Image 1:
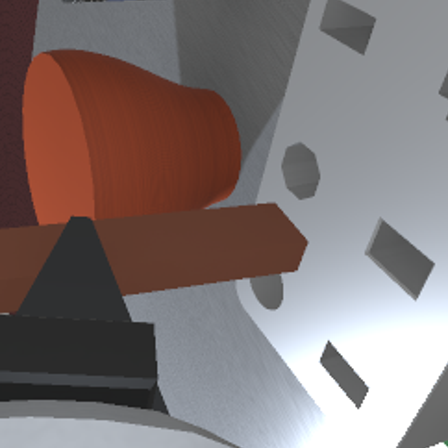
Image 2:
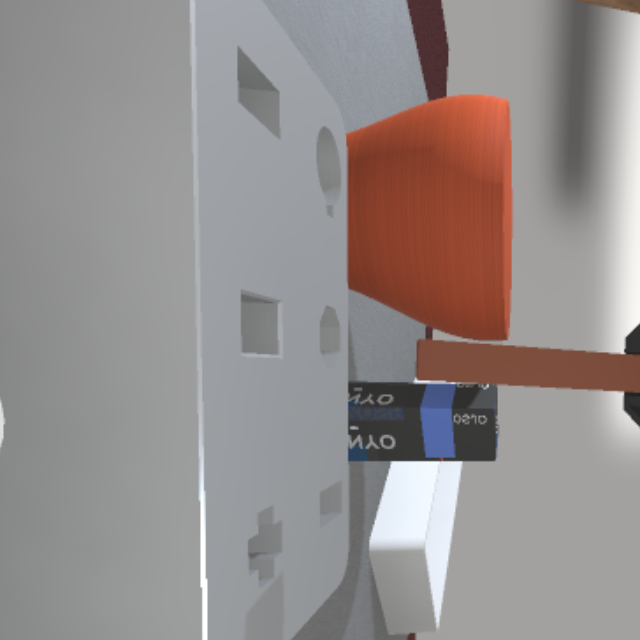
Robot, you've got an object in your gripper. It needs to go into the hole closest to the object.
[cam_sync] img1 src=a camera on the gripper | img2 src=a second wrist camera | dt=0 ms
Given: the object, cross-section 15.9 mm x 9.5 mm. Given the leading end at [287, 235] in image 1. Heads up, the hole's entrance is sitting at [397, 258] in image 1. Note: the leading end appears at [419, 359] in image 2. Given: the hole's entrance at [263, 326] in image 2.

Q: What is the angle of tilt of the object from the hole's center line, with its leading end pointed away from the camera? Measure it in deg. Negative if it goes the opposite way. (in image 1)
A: -2
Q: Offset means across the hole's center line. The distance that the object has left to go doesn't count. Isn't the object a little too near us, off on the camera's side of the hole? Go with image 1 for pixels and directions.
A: No
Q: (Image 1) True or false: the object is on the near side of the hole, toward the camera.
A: False
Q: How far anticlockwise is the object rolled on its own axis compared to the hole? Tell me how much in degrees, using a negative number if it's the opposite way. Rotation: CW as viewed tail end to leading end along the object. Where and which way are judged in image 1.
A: 0
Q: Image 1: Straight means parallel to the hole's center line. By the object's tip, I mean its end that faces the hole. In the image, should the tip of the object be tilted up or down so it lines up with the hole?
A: up
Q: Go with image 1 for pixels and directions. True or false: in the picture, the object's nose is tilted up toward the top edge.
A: False
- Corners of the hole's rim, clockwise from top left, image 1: [380, 220], [432, 263], [414, 297], [366, 253]
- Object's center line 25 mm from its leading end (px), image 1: [197, 246]
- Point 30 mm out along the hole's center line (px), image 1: [305, 282]
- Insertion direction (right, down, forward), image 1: [0.92, -0.15, 0.37]
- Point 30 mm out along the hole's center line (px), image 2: [413, 332]
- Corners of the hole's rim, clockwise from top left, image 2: [242, 293], [281, 303], [281, 355], [243, 352]
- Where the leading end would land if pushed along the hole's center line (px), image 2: [284, 356]
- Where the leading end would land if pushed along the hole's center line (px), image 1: [376, 215]
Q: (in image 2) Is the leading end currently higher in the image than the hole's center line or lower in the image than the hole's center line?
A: Lower
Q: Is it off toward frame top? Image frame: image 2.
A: No
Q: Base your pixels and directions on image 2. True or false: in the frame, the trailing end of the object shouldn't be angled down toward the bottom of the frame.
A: True
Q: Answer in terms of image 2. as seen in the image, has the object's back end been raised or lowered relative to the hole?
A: it's been lowered.
